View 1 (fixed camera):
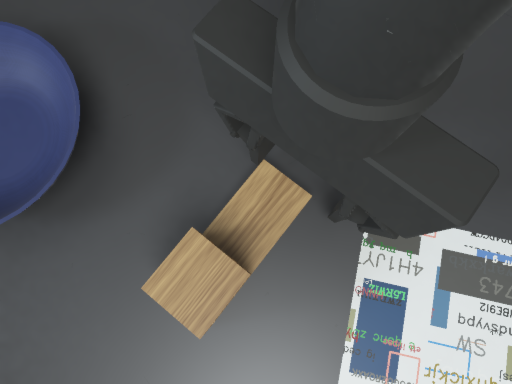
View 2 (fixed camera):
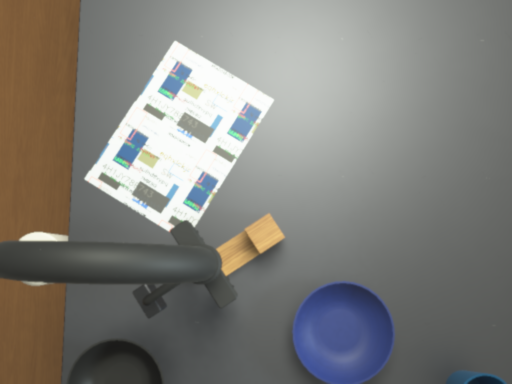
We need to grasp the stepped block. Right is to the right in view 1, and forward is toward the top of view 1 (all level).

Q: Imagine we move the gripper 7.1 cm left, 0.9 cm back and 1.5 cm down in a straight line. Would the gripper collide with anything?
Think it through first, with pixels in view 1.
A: Path of the gripper's tip: (300, 180) to (212, 194)
Height above the table: 1.0 cm to -0.6 cm
After 2.8 cm, a finger hits the stepped block at (308, 199).
Answer: Yes.
